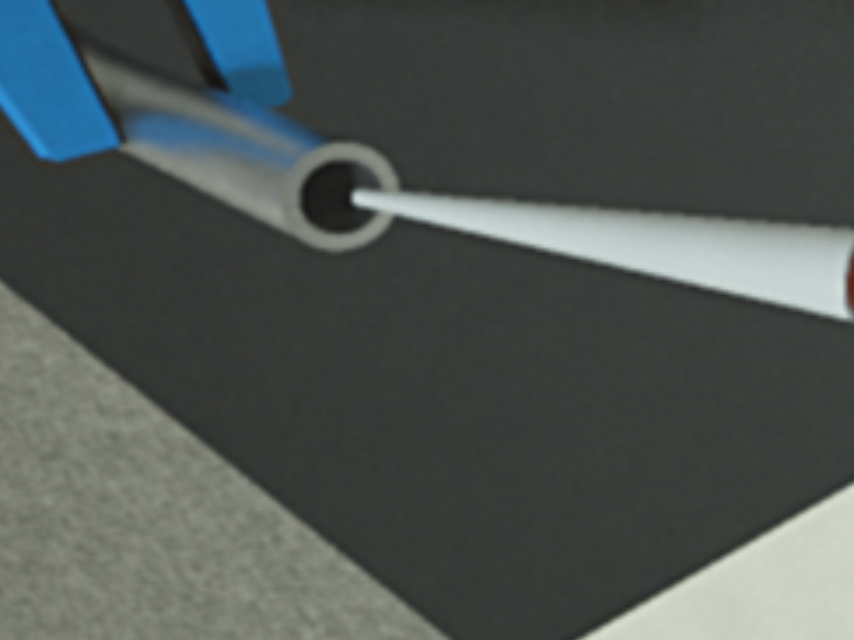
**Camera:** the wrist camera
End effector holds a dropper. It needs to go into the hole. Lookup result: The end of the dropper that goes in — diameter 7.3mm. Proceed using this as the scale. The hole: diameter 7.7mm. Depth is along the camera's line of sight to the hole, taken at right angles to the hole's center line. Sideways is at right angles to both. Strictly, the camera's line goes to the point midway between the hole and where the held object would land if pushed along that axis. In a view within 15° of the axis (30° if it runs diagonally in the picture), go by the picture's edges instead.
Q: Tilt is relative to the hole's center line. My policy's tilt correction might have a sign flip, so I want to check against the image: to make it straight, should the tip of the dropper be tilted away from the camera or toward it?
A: The tip should be tilted away from the camera.
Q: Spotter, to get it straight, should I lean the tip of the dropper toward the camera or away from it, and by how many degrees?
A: Away from the camera, 11°
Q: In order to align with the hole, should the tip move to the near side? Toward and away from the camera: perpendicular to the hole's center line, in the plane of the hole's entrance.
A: no
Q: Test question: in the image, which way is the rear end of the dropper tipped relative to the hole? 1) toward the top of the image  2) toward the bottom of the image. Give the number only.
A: 1
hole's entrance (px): (342, 197)
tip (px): (359, 196)
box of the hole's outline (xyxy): [298, 158, 383, 235]
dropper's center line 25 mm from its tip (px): (580, 231)
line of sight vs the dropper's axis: 42°
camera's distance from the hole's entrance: 12.0 cm
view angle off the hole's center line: 28°
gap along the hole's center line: 4.6 mm
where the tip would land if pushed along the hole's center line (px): (334, 185)
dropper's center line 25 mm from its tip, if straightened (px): (515, 265)
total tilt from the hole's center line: 16°
